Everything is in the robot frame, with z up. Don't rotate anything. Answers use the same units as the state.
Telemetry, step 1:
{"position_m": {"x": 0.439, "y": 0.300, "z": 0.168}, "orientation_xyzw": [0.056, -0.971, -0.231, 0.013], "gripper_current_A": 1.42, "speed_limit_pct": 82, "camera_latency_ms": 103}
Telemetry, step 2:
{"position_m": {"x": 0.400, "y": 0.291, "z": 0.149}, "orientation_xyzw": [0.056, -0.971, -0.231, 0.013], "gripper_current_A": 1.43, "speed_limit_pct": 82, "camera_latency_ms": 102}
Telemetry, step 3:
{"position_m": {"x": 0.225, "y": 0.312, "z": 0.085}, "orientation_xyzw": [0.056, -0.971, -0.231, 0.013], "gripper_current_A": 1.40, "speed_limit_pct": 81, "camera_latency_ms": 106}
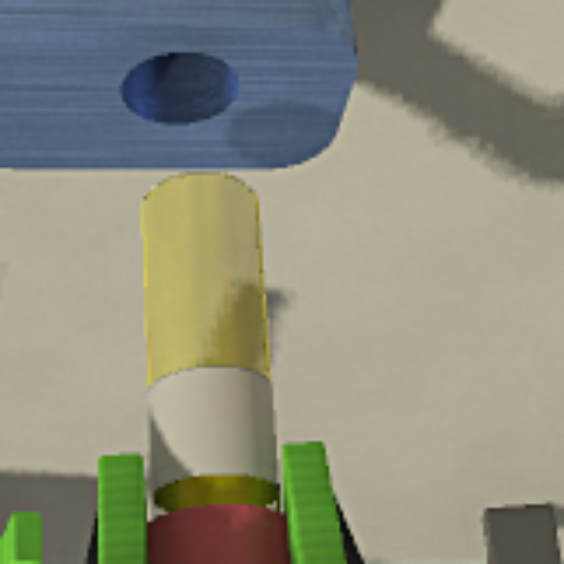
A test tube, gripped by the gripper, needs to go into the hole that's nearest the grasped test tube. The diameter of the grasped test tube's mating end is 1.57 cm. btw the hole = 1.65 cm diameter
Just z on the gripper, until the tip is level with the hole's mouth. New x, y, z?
{"x": 0.225, "y": 0.312, "z": 0.067}
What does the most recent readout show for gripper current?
1.40 A
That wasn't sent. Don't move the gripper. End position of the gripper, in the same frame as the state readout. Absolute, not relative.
{"x": 0.225, "y": 0.312, "z": 0.085}
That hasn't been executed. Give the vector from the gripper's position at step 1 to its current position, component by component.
{"x": -0.214, "y": 0.012, "z": -0.083}
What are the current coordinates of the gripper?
{"x": 0.225, "y": 0.312, "z": 0.085}
